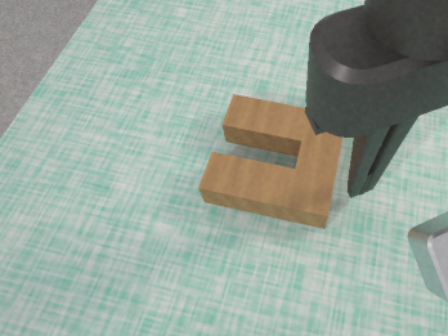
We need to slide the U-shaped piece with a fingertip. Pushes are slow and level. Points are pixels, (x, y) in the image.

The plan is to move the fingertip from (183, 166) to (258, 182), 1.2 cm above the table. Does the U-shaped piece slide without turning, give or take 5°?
No

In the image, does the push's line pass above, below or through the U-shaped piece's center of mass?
Below it

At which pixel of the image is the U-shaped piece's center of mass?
(281, 159)

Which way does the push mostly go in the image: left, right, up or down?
right
